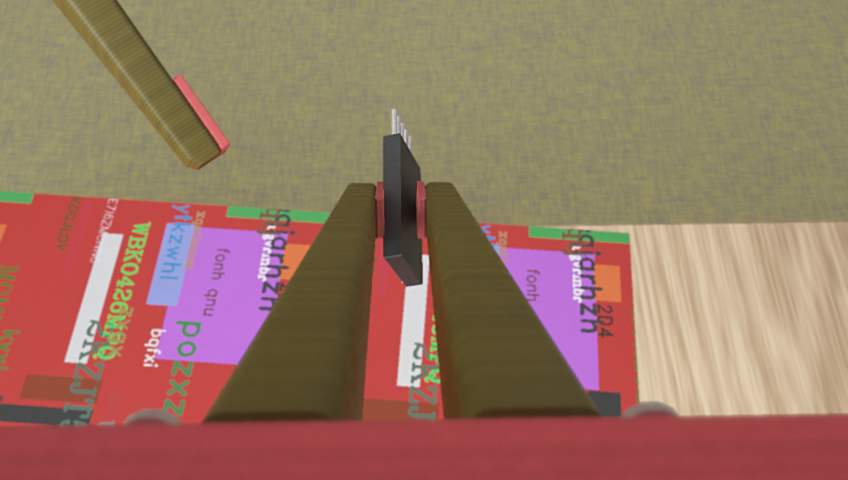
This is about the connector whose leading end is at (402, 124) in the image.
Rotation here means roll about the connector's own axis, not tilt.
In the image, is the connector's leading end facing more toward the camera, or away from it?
away

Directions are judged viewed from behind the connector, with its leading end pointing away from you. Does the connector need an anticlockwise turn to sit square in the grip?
no

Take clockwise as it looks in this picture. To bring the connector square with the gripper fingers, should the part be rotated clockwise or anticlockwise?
clockwise

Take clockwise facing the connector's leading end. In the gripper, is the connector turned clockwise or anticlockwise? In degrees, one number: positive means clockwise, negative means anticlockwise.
+17.6

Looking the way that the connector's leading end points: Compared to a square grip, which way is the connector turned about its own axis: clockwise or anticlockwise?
anticlockwise
